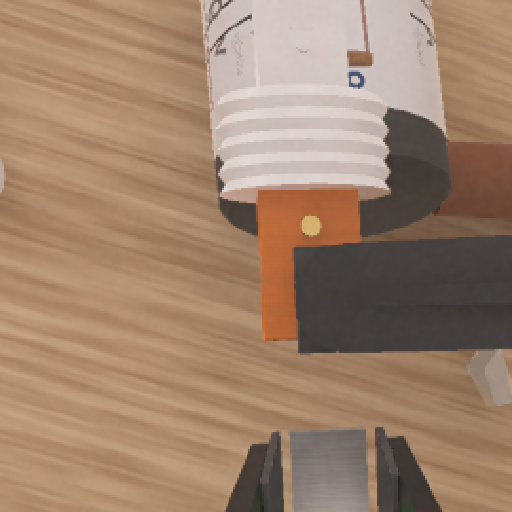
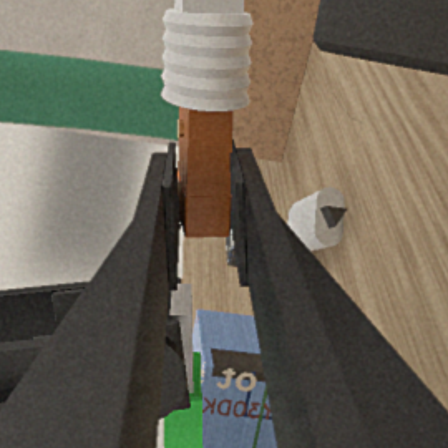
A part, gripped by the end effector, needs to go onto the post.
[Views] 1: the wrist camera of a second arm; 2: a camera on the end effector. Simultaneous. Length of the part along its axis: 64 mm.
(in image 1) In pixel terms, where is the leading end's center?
[313, 339]
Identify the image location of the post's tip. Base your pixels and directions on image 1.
[327, 429]
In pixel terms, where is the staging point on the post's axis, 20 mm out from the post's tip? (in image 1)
[322, 326]
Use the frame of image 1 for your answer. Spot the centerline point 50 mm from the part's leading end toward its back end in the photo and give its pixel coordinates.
[300, 80]
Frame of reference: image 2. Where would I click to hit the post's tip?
[181, 298]
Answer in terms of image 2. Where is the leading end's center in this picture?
[201, 221]
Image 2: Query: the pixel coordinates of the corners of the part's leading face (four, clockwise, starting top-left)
[175, 206], [216, 205], [230, 237], [184, 238]
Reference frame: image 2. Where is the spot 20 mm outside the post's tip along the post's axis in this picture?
[179, 214]
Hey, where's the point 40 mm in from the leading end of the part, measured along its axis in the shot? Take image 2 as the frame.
[206, 41]
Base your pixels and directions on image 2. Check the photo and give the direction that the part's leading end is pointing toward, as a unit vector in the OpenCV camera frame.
[-0.03, 0.98, 0.18]
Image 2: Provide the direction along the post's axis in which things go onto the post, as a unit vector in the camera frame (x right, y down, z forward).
[0.01, 0.98, 0.19]
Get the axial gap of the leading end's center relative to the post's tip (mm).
18 mm
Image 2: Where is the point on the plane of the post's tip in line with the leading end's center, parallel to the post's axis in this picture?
[202, 294]
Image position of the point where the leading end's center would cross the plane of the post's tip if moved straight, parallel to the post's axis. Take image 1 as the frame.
[317, 426]
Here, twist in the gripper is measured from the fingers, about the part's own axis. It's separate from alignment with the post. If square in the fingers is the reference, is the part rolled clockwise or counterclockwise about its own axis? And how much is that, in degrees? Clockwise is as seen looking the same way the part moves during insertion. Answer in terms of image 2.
counterclockwise, 7 deg
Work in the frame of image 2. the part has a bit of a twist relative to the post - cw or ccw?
ccw
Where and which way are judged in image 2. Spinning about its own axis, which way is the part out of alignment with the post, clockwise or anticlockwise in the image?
It's out anticlockwise.
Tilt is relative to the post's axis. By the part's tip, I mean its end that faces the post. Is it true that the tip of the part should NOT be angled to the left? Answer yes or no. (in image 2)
yes
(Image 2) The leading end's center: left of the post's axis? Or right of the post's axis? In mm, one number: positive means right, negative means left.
+5
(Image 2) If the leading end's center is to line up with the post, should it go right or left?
left
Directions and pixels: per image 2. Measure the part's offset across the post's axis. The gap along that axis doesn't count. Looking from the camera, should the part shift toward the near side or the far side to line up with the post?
Near side
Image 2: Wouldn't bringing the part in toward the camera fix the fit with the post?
Yes
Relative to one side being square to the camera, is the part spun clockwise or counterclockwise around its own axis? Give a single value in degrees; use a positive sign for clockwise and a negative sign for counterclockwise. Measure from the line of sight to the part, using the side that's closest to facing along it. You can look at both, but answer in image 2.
-8
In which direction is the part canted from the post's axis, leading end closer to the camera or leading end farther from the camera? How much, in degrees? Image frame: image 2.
0 deg
